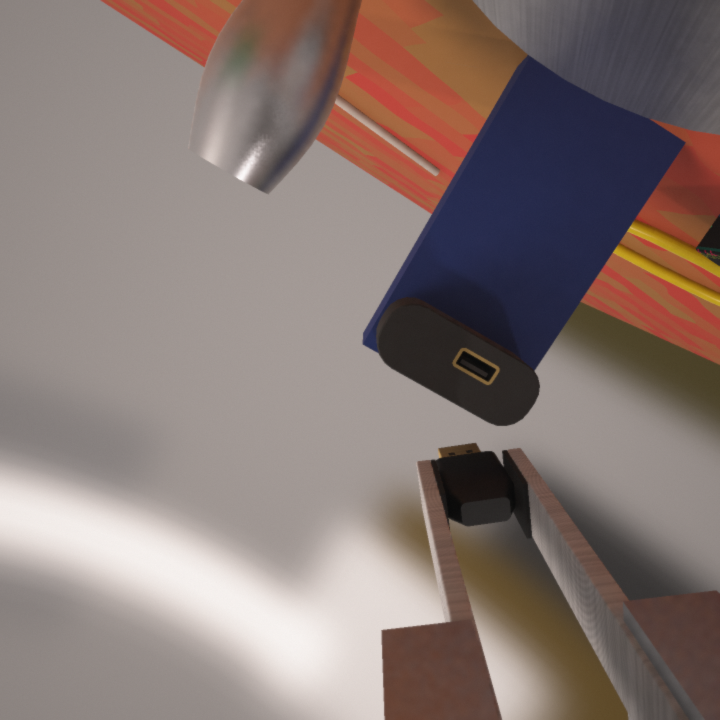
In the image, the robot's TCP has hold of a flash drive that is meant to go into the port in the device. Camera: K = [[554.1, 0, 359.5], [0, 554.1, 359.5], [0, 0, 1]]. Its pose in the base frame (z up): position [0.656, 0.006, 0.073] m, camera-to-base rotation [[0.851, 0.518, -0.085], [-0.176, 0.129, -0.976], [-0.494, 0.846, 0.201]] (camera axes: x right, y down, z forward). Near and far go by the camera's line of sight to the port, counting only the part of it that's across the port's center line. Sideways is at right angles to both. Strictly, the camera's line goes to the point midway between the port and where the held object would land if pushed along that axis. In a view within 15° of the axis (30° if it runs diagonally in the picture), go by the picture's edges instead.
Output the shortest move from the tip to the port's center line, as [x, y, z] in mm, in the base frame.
[-7.5, 1.4, -25.2]
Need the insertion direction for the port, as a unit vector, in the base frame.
[-0.19, -0.98, 0.00]
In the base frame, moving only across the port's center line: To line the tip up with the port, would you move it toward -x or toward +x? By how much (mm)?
-x, 7.5 mm
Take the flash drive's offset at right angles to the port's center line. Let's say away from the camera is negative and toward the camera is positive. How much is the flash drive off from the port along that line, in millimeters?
-19.3 mm
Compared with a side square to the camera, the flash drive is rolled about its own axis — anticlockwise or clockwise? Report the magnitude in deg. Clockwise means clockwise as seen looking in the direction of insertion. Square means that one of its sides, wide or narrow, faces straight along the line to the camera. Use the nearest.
Clockwise, 17.3°
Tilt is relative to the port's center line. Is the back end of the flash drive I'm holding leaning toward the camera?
No.
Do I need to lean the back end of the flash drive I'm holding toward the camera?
Yes.
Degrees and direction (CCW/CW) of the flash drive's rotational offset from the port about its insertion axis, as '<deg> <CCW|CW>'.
38.0 CCW
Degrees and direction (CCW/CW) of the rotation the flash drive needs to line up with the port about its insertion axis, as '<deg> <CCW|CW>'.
38.0 CW
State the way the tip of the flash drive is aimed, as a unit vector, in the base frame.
[-0.24, -0.97, -0.01]
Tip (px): [457, 451]
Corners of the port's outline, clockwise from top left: [463, 350], [496, 369], [488, 382], [455, 363]
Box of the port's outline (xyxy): [455, 350, 496, 382]
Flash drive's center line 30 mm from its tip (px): [480, 499]
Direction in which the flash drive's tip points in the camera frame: [-0.03, -0.26, 0.97]
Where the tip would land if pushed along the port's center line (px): [454, 443]
